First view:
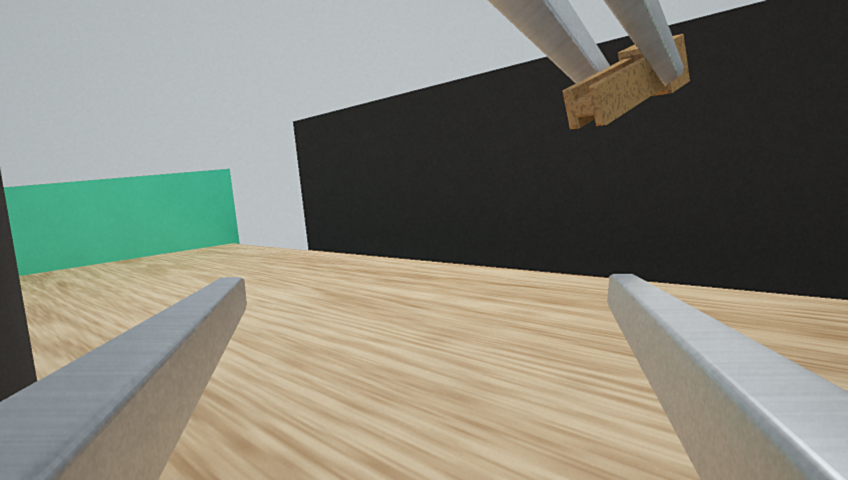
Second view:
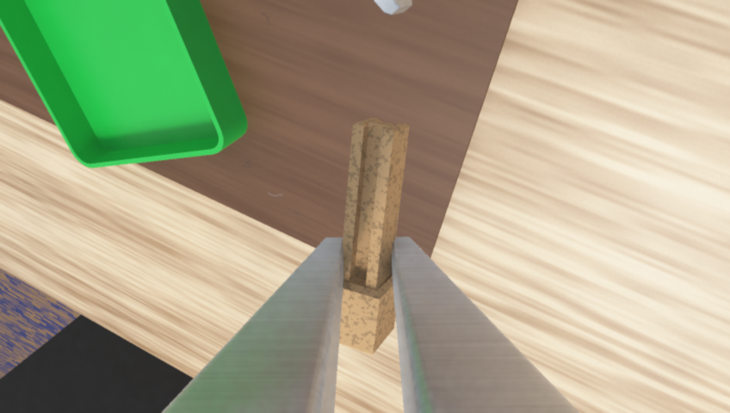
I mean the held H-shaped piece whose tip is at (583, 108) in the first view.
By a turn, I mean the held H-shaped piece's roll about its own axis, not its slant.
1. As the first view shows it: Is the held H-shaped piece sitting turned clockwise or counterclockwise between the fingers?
clockwise
